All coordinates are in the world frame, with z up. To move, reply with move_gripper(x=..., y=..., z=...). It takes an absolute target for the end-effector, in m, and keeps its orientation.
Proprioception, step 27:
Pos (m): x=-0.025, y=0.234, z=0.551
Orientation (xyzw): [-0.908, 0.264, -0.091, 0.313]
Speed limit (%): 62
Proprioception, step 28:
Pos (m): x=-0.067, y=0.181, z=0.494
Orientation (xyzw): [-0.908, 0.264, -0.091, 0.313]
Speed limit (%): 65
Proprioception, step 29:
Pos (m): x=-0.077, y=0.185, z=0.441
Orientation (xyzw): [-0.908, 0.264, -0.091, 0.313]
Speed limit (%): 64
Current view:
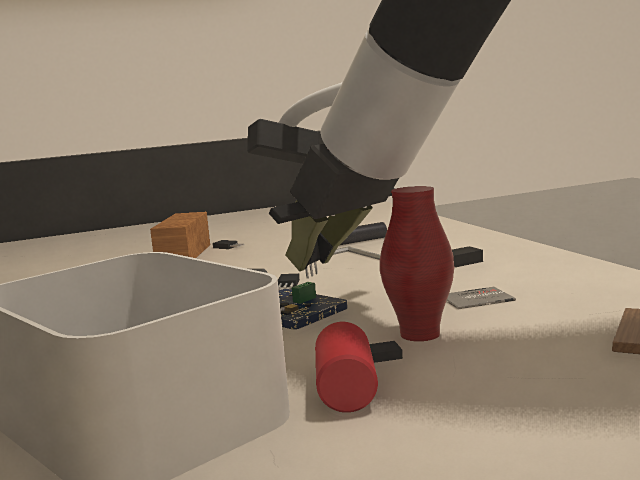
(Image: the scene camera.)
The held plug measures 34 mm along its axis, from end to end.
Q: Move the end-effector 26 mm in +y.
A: move_gripper(x=-0.077, y=0.211, z=0.441)

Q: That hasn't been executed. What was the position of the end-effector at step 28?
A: x=-0.067, y=0.181, z=0.494

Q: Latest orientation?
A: [-0.908, 0.264, -0.091, 0.313]
